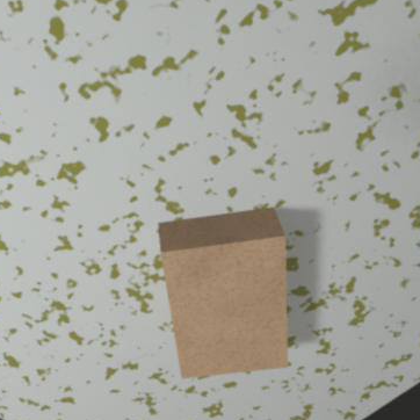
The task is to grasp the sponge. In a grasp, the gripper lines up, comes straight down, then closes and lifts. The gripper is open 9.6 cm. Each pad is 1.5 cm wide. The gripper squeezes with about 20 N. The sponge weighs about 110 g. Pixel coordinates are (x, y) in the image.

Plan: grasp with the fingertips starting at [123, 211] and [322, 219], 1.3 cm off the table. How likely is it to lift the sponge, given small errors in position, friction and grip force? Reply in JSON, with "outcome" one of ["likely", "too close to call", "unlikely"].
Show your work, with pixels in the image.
Way in: clear.
The fingers overlap it by 1.2 cm from their tips.
They meet a corner or a slope.
That's too steep for friction to hold.
Answer: {"outcome": "unlikely"}
